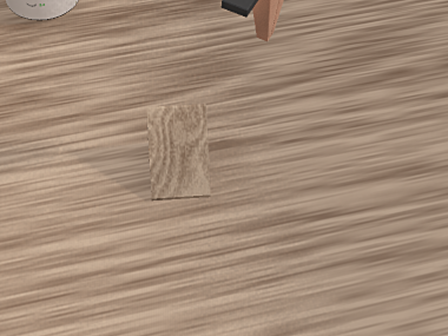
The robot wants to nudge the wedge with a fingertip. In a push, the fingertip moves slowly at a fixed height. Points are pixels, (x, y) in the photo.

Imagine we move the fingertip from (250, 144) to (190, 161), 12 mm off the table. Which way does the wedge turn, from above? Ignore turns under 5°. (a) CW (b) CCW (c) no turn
a

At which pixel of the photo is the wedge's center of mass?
(177, 149)

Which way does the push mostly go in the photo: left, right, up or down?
left
